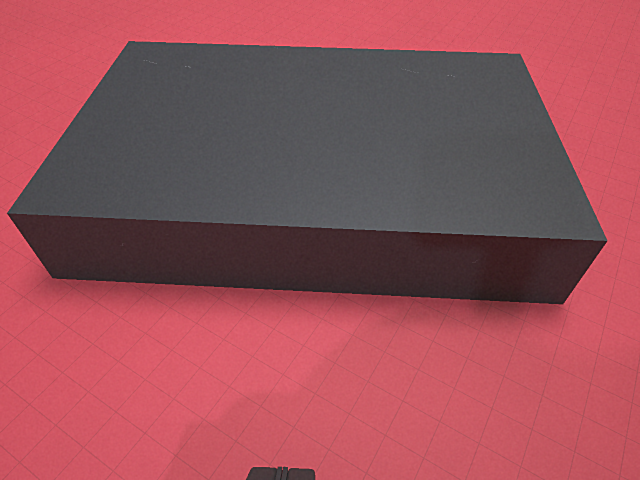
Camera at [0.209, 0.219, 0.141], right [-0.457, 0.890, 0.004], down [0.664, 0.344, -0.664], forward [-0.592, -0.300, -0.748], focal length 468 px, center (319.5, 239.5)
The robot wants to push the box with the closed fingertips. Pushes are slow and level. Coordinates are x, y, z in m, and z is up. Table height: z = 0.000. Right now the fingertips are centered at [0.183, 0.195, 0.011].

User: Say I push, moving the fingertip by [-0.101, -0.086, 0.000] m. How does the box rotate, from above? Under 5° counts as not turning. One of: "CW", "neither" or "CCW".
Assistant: CW

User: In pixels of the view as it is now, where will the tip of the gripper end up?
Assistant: [229, 156]

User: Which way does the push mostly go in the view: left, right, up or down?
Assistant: up

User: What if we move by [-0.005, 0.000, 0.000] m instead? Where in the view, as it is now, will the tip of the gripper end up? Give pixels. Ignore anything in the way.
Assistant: [292, 455]

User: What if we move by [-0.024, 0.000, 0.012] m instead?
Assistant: [325, 373]

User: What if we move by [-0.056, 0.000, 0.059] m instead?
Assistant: [390, 168]
